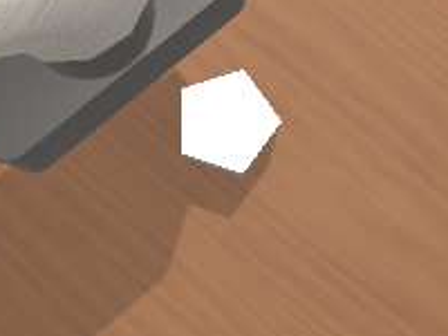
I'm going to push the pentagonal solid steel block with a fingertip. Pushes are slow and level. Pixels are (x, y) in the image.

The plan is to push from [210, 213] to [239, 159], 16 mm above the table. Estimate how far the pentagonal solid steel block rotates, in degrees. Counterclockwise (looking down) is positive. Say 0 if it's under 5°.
23

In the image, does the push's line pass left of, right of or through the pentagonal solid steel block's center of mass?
Right of it

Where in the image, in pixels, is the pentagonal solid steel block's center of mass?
[226, 123]

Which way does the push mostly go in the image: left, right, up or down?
up
